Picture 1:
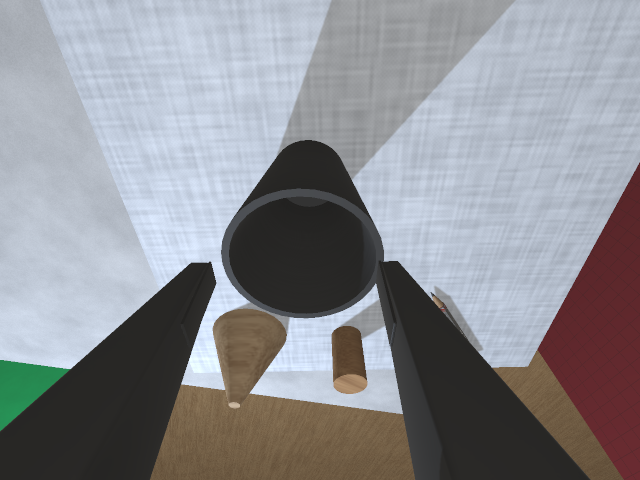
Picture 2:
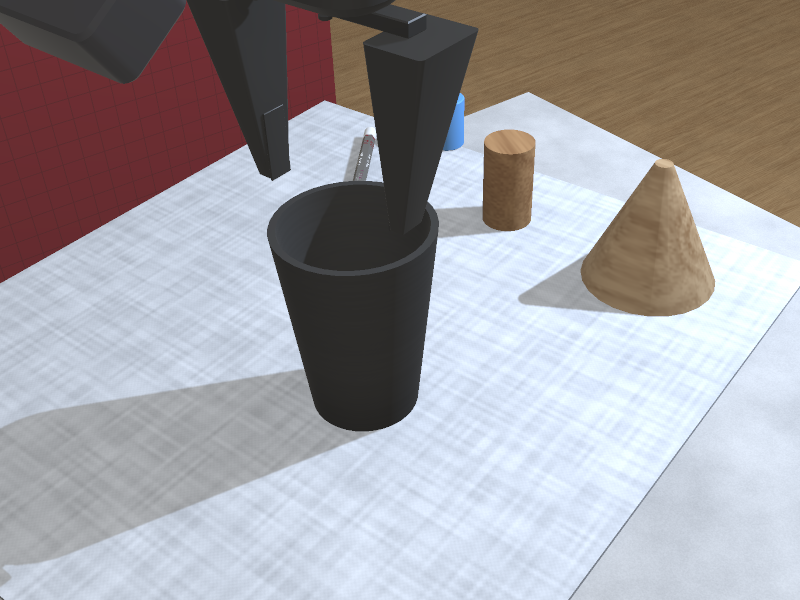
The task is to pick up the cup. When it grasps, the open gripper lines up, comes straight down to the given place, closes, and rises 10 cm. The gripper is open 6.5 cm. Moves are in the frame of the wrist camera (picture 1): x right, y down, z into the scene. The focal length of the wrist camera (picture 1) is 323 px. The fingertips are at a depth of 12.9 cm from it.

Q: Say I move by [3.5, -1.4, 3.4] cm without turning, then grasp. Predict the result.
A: It's held firmly, and lifts cleanly.
